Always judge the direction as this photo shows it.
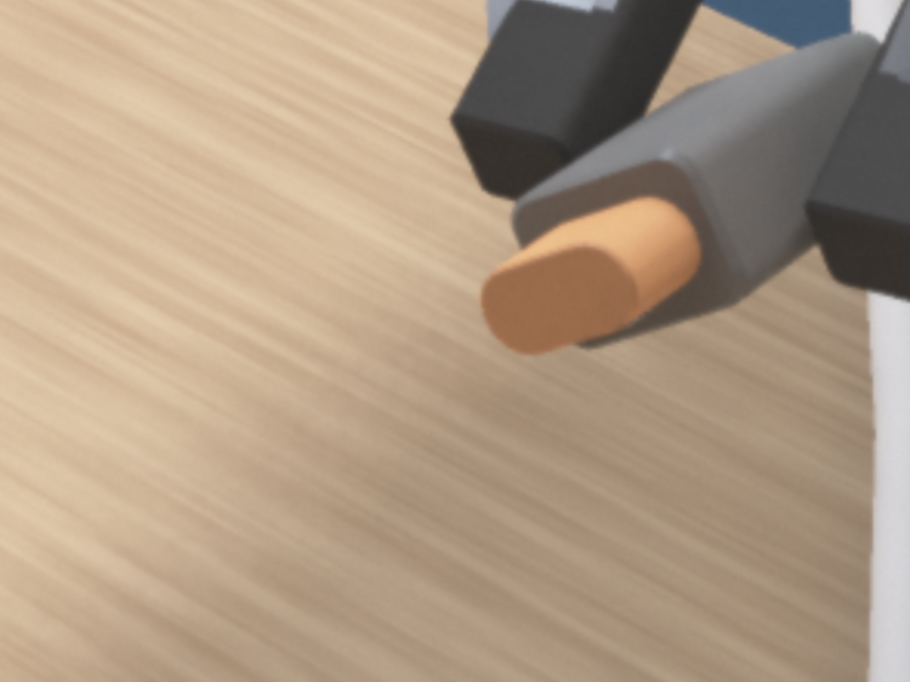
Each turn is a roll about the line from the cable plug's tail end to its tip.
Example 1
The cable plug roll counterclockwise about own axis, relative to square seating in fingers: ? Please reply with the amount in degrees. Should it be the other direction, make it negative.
+30
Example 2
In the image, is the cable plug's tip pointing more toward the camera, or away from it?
toward
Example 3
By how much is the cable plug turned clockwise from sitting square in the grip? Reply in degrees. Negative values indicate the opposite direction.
-30
